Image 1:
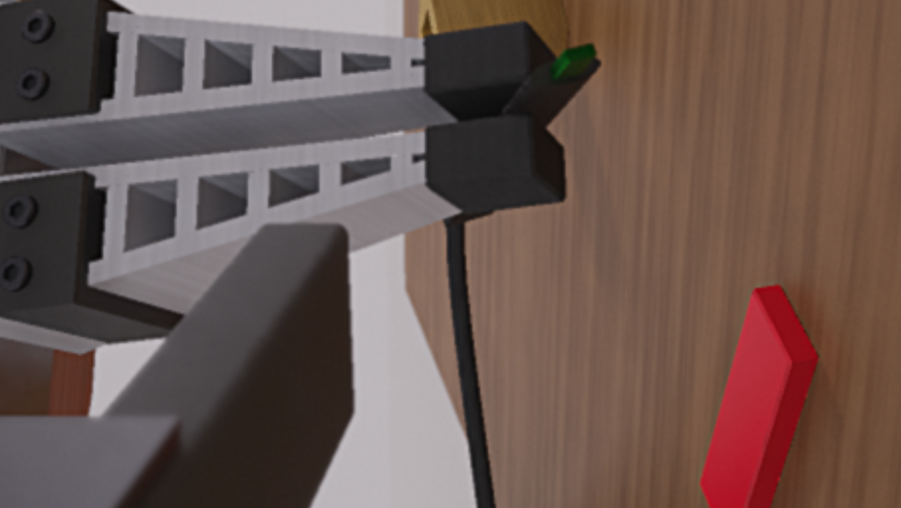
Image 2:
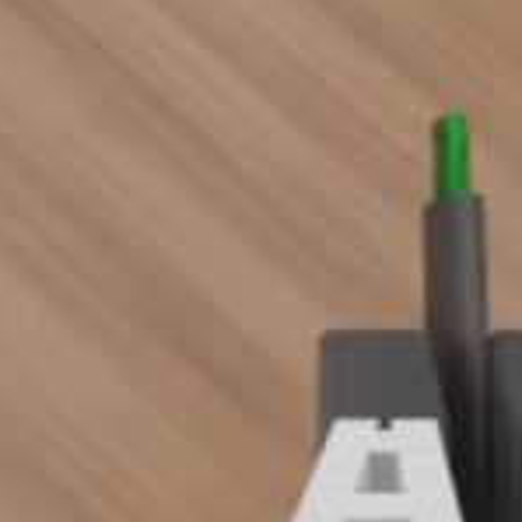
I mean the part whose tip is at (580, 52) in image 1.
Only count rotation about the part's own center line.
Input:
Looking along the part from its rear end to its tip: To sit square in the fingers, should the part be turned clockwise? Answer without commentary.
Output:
no

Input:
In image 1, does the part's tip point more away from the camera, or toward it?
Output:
toward
